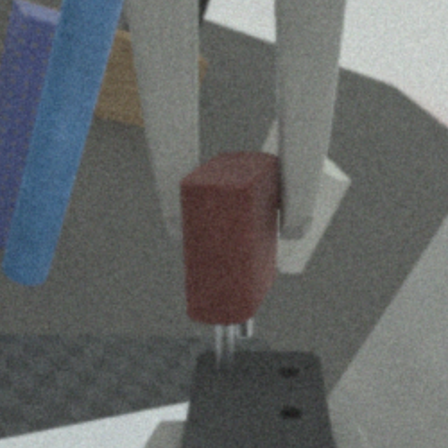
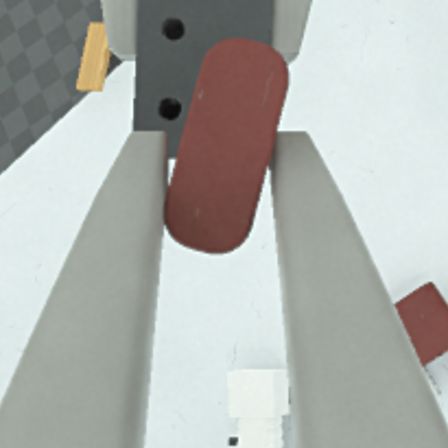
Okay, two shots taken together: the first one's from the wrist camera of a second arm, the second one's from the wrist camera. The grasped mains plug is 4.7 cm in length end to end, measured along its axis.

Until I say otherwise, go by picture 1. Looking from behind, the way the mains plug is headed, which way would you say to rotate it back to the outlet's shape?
Counterclockwise.
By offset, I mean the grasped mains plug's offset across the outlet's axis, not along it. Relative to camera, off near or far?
Far
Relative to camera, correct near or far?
Near
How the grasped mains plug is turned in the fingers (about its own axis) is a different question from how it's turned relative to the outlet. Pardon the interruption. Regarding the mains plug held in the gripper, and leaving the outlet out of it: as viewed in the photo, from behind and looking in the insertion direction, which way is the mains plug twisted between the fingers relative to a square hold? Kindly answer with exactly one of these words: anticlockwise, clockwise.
clockwise
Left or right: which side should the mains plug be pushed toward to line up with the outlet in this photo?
right
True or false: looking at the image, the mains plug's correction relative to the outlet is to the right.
True
